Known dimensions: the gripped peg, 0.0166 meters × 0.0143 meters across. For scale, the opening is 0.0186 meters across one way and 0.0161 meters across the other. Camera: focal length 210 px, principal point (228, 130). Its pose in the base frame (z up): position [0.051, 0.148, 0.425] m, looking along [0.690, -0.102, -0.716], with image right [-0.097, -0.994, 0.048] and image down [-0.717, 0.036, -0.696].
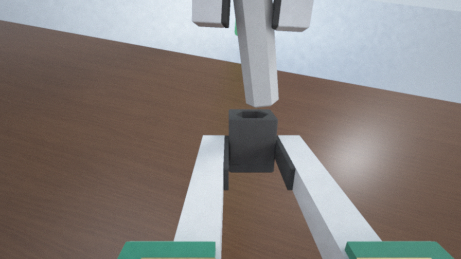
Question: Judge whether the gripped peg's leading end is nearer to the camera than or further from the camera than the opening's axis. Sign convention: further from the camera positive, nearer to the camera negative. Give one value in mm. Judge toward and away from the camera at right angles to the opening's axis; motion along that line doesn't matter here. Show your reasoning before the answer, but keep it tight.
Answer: Tip at (262, 102), opening at (251, 113)
Gap along the axis ≈ 8.5 mm
Pushed straight in, it lands at (261, 118)
Its miss has a component of 4.4 px nearer to the camera
Scale that way ≈ 0.49 px/mm
Offset = 4.4 / 0.49 = 9.0 mm
Answer: -9.0
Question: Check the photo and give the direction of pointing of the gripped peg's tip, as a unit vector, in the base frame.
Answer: [-0.37, -0.17, -0.91]
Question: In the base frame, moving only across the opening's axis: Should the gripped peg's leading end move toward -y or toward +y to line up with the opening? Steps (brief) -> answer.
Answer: Move to the right ≈ -5.6 mm, along [-0.22, -0.97, 0.11]
Move further from the camera ≈ 9.0 mm, along [0.87, -0.24, -0.43]
y: -5.6 × -0.97 + 9.0 × -0.24 = 3.3 mm
Answer: +y
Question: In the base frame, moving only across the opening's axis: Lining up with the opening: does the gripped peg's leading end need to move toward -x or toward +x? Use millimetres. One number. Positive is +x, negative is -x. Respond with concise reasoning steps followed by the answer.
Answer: Move to the right ≈ -5.6 mm, along [-0.22, -0.97, 0.11]
Move further from the camera ≈ 9.0 mm, along [0.87, -0.24, -0.43]
x: -5.6 × -0.22 + 9.0 × 0.87 = 9.1 mm
Answer: 9.1
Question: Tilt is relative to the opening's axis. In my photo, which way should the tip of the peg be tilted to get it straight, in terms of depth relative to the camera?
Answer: Toward the camera
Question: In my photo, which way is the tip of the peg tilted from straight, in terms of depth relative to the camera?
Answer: Away from the camera
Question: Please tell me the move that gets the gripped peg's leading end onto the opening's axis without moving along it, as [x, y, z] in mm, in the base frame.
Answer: [9.0, 3.2, -4.5]
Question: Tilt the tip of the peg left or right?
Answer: Left
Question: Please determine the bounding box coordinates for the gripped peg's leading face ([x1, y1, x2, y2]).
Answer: [249, 98, 275, 107]
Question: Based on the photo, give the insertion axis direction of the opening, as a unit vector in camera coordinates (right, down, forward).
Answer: [0.00, 0.94, 0.33]
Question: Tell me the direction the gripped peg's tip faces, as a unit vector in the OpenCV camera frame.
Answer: [0.16, 0.90, 0.42]
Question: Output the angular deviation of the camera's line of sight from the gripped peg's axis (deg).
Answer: 72°
